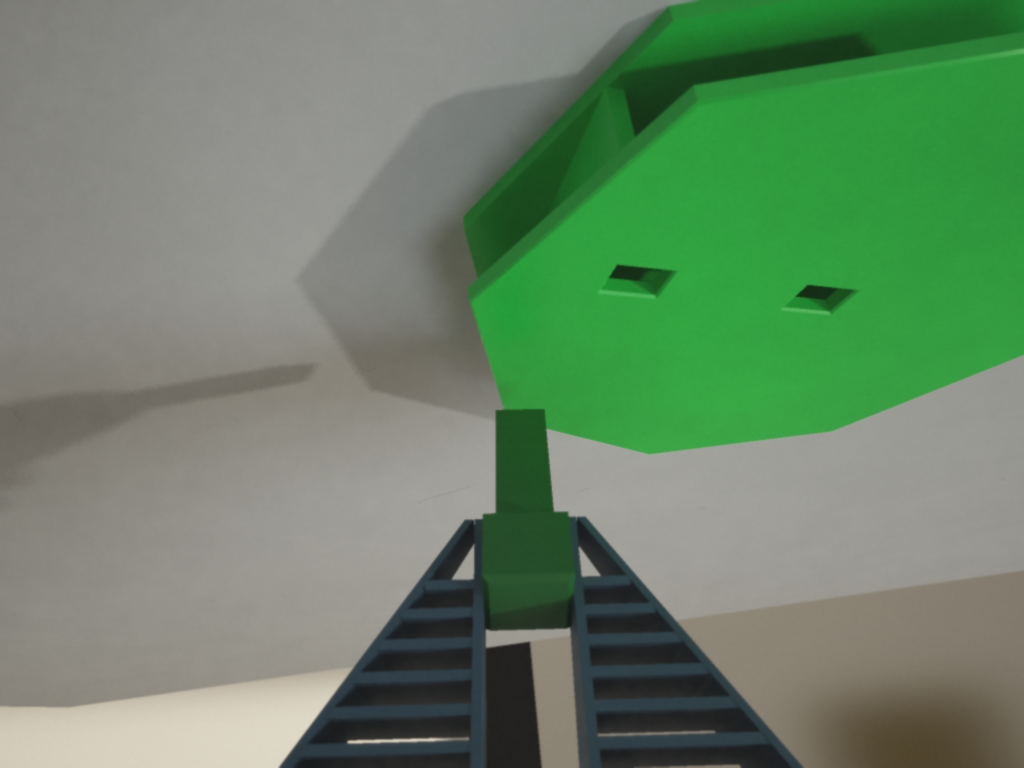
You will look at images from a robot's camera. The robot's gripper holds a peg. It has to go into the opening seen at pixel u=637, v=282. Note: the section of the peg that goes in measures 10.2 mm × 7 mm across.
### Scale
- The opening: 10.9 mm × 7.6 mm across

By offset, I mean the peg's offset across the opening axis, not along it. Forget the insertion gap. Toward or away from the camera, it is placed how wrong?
Too far away from the camera
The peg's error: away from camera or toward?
Away from the camera.
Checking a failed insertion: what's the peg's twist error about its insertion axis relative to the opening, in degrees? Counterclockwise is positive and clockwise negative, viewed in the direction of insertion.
14.8°
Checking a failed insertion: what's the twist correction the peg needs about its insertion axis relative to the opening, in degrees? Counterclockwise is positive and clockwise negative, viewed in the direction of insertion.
-14.8°
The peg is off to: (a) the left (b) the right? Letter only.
a
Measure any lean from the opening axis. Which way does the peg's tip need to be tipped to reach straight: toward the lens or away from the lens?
Toward the lens, by 25.3°.
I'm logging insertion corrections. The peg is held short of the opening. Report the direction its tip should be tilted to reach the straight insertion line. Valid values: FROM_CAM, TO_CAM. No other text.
TO_CAM
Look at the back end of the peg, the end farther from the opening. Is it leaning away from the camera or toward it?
Toward it
